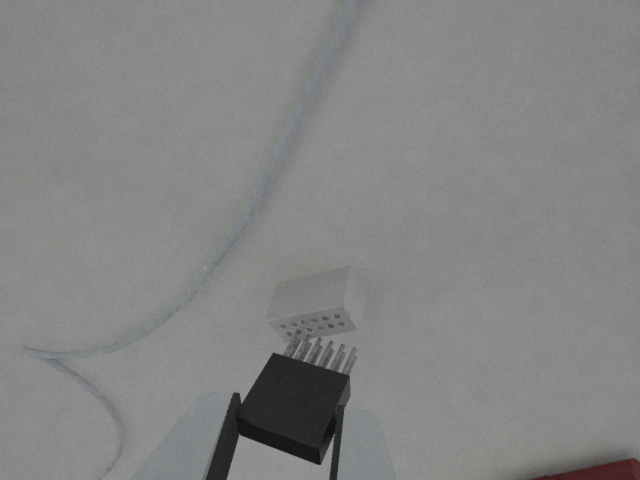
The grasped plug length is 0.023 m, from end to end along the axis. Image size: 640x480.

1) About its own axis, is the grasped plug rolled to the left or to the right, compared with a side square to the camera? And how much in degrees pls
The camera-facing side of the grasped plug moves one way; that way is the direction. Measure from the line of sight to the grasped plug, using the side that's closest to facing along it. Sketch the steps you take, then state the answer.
Across its tip, its midline runs from [298, 336] to [355, 353]
Square to the camera, that would run from [299, 330] to [353, 359]
So it's rolled about 20° to the left
Final answer: 20° left

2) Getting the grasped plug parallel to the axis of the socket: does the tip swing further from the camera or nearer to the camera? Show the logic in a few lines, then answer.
If it were straight, the grasped plug would be seen about 55° from end-on
It's seen about 54° from end-on
Its tail end leans 55 - 54 = 1° nearer to the camera, so its tip points further from the camera
Final answer: Nearer

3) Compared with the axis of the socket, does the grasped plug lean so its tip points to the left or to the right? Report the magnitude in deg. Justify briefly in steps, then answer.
Tip at [326, 344]
20 mm back along its center line: [284, 426]
If it were straight, that would be at [308, 436]
The difference has a component of 25.7 px to the left
At about 5.59 px/mm, that's 25.7 / 5.59 = 4.6 mm
Its tail end leans asin(4.6 / 20) = 13° that way, so its tip points to the right
Final answer: 13° right

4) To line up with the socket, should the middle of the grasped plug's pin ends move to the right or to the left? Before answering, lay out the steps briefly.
Tip at [326, 344], socket at [312, 325]
Gap along the axis ≈ 2.3 mm
Pushed straight in, it lands at [328, 335]
Its miss has a component of 17.8 px to the right
Scale that way ≈ 4.75 px/mm
Offset = 17.8 / 4.75 = 3.7 mm
Final answer: Left

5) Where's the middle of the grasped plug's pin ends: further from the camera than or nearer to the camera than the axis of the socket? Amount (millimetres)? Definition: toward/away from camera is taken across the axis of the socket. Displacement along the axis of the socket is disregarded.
2.1 mm further

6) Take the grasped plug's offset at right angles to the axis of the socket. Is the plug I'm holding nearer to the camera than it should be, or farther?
It's farther than it should be.

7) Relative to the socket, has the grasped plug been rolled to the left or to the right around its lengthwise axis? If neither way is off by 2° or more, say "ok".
Right

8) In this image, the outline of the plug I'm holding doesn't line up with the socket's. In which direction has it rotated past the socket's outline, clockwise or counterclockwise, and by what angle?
Clockwise, 23°.

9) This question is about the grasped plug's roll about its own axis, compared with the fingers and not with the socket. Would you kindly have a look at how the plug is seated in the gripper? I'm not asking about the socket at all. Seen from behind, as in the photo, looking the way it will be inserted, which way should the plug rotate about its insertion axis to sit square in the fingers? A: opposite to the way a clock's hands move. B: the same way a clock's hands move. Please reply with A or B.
B

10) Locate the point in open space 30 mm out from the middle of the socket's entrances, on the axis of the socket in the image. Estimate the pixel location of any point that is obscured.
[278, 470]

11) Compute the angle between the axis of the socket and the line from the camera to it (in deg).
53

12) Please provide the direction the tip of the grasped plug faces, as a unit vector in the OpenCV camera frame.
[0.39, -0.58, 0.72]

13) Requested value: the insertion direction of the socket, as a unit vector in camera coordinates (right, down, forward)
[0.17, -0.67, 0.73]
